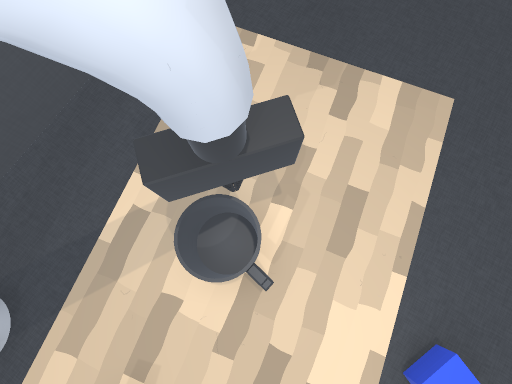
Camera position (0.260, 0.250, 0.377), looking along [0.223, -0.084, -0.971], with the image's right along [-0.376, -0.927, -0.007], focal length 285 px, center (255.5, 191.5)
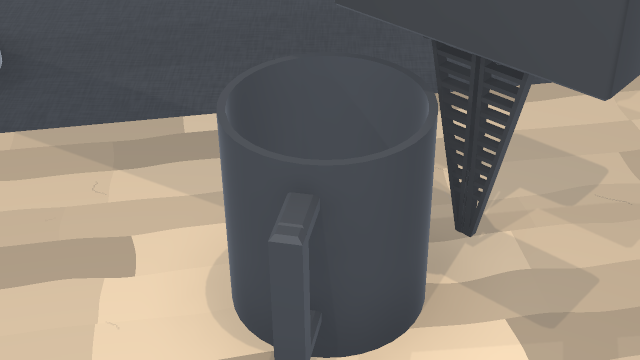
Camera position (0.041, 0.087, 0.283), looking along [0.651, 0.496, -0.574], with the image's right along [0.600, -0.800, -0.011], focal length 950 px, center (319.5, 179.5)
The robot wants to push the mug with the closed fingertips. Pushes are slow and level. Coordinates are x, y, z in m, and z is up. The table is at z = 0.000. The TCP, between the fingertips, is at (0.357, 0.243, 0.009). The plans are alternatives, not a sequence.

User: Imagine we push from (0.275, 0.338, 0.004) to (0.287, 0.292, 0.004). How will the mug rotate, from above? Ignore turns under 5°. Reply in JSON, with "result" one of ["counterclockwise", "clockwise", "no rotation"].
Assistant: {"result": "no rotation"}

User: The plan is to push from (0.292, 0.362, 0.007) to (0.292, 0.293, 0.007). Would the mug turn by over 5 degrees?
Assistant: No

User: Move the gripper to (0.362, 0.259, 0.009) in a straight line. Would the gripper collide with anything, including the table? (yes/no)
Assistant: no

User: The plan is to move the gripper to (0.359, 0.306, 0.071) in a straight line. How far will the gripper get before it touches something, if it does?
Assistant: All the way
